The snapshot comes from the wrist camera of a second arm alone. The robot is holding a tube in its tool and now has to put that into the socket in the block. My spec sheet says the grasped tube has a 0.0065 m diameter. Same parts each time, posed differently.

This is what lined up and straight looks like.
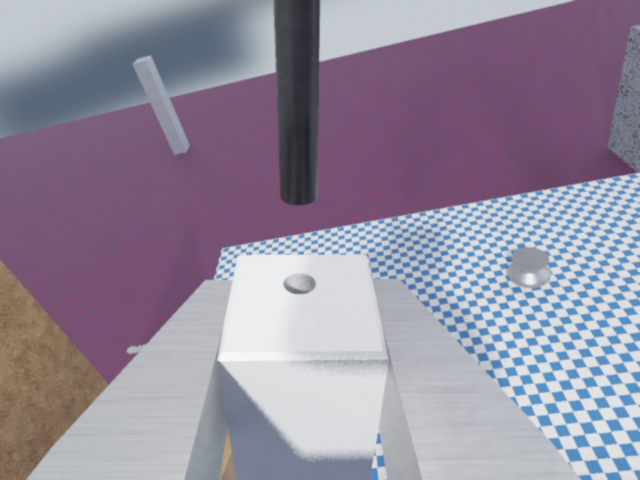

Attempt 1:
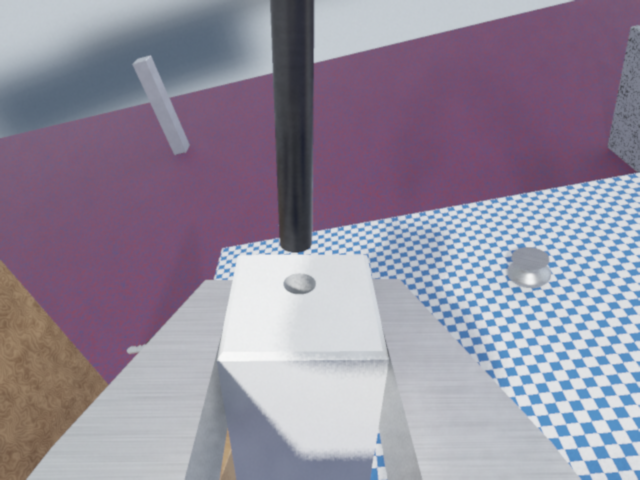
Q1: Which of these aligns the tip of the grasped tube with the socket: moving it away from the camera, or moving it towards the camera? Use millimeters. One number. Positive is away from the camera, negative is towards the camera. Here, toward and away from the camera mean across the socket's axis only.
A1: -4

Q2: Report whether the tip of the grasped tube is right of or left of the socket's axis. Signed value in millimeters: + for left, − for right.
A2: 1

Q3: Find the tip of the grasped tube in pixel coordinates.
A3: [295, 243]

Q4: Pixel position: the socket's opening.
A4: [299, 283]

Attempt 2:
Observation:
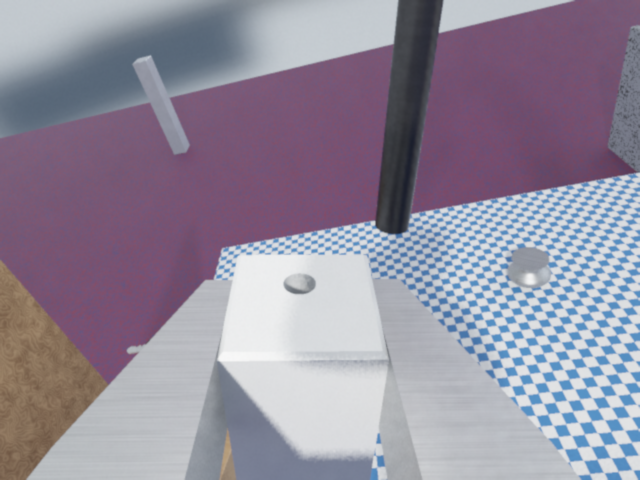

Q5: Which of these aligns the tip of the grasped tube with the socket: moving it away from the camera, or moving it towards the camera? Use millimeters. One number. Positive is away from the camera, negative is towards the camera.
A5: -6

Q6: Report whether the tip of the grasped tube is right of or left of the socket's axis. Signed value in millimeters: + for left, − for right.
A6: -17

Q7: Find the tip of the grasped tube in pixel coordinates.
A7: [391, 225]

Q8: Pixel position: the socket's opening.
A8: [299, 283]

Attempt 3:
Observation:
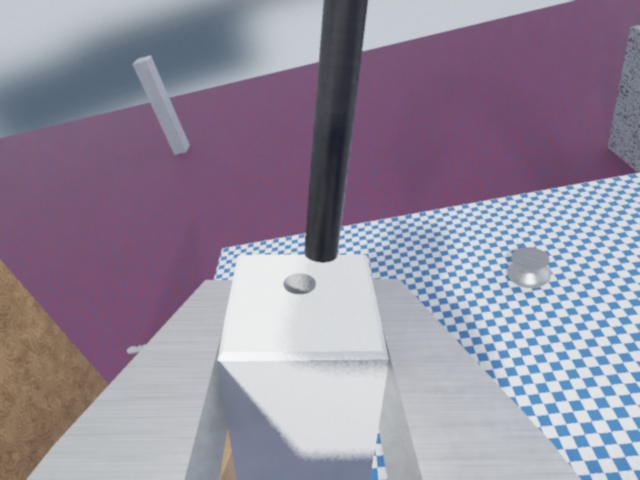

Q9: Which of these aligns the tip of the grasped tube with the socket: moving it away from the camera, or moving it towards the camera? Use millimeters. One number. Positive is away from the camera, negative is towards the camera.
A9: 0

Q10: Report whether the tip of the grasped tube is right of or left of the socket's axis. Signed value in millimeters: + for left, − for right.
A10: -4

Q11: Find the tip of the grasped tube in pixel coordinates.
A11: [320, 253]

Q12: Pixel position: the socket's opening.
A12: [299, 283]

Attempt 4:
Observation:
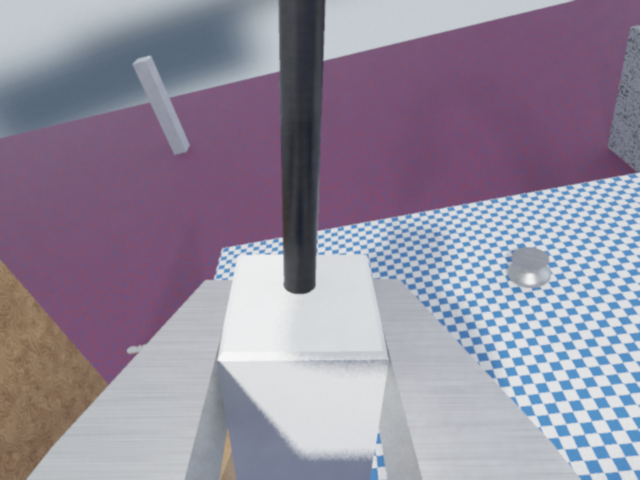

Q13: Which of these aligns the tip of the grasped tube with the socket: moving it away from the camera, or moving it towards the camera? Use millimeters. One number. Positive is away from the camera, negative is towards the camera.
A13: 0

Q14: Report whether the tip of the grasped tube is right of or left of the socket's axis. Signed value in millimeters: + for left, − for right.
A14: 0

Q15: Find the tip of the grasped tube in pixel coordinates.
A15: [299, 282]

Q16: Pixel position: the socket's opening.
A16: [299, 283]

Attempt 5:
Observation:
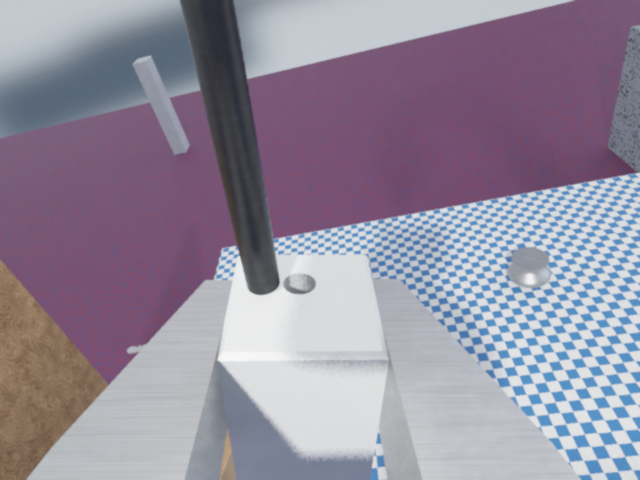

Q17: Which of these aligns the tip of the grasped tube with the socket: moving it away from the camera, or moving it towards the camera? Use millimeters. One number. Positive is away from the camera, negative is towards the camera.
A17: 2

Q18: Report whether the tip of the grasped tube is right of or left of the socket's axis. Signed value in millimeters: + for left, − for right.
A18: 7

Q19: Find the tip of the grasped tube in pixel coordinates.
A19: [263, 282]

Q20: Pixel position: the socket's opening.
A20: [299, 283]

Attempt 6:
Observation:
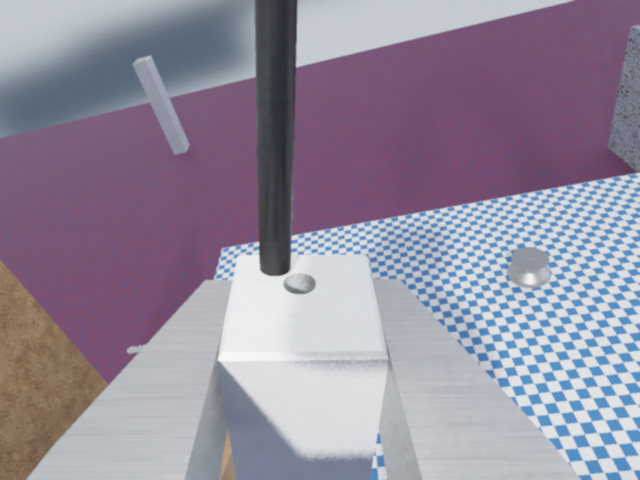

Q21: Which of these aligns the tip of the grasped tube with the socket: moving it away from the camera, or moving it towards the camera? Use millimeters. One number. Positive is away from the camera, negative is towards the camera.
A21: -4

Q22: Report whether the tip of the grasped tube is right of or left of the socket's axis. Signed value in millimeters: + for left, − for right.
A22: 5

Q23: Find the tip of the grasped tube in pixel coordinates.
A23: [275, 267]

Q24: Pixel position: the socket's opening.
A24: [299, 283]

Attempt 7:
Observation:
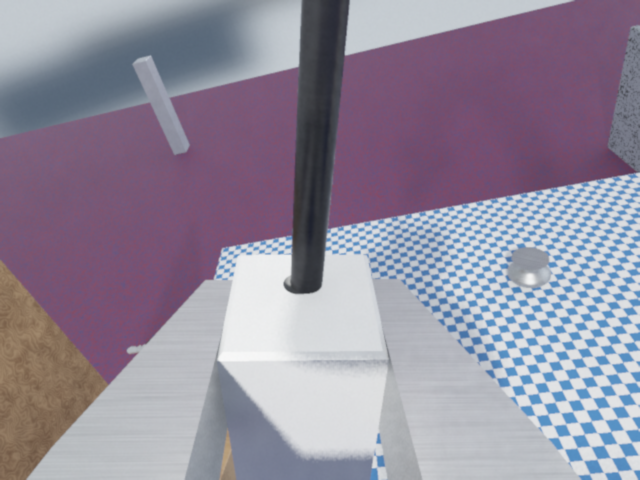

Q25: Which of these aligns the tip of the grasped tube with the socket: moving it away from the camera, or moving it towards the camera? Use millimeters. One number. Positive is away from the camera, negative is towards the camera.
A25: 0

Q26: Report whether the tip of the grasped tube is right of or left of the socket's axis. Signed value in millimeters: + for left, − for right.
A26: -1

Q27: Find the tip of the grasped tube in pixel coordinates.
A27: [306, 282]

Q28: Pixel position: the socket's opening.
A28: [299, 283]
